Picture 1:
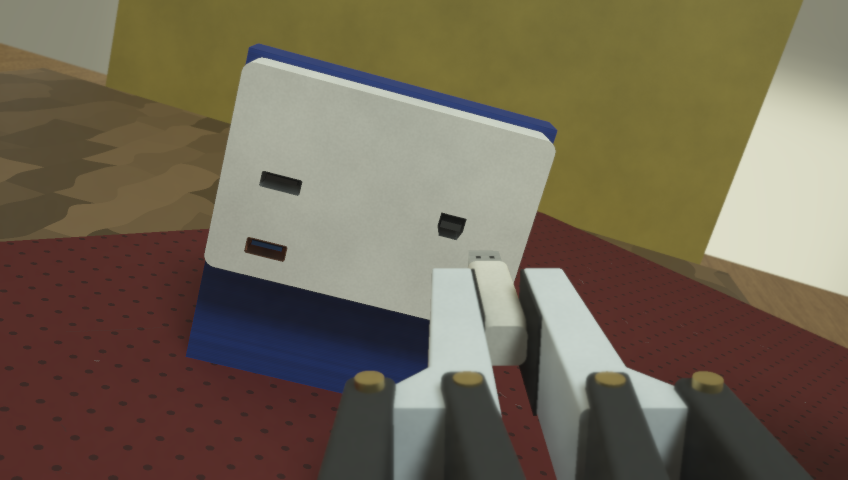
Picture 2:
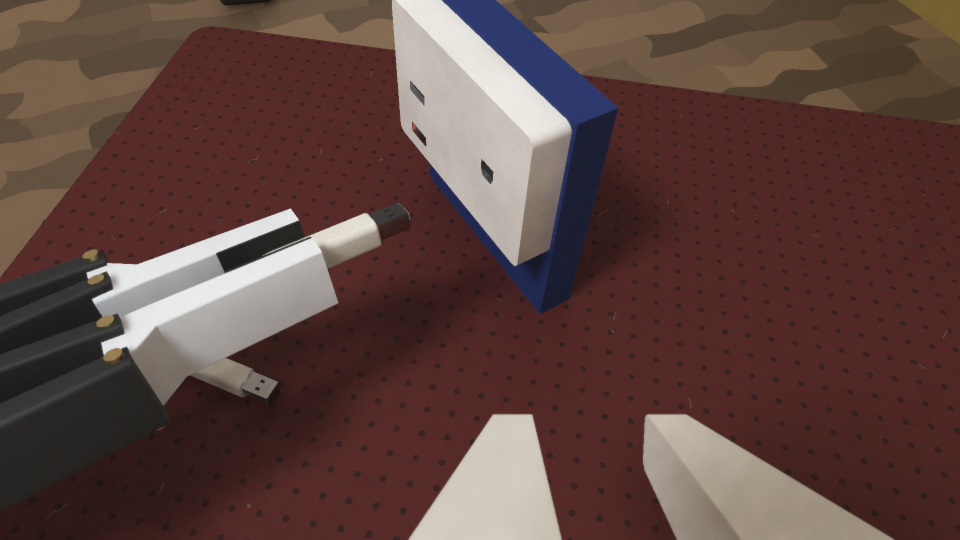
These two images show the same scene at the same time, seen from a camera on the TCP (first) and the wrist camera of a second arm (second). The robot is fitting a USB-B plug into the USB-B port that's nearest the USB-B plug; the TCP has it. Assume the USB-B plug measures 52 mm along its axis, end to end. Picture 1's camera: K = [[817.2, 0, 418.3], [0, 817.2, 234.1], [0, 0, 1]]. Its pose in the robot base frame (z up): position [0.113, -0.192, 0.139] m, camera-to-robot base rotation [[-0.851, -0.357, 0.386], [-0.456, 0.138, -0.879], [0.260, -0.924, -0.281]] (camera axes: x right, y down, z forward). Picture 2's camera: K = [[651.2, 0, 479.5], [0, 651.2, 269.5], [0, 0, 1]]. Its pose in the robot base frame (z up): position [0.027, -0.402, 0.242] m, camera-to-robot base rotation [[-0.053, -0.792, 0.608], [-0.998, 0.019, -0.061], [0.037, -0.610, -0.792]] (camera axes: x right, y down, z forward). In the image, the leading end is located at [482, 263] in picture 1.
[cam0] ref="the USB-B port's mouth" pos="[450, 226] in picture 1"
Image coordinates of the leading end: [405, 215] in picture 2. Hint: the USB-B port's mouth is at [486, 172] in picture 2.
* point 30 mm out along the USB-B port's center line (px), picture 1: [456, 257]
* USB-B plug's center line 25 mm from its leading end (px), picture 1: [492, 297]
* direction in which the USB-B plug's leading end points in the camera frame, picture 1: [-0.01, -0.29, 0.96]
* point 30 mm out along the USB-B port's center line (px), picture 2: [415, 201]
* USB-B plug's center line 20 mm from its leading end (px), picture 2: [352, 238]
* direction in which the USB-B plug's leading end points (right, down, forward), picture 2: [0.85, -0.40, 0.35]
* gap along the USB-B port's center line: 37.2 mm
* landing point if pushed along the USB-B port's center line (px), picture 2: [496, 177]
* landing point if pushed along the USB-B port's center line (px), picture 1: [472, 224]
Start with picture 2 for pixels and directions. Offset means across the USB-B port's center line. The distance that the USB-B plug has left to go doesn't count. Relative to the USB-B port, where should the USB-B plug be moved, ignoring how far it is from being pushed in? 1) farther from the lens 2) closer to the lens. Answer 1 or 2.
1
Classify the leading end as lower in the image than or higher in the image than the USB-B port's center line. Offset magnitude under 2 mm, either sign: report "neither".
lower
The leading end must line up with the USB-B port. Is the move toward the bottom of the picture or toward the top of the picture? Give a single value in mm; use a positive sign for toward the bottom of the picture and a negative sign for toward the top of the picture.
-3.1
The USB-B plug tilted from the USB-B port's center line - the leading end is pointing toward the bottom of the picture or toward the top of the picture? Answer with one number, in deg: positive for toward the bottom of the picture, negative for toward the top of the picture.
0
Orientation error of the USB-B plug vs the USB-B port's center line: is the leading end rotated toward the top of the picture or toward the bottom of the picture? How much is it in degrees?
0 degrees
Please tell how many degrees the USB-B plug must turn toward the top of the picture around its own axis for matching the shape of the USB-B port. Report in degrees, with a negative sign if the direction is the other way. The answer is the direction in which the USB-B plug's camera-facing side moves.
-15
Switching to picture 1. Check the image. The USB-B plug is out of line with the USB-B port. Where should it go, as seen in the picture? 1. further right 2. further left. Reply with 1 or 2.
2
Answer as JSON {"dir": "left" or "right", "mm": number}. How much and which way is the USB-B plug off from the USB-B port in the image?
{"dir": "right", "mm": 6.7}
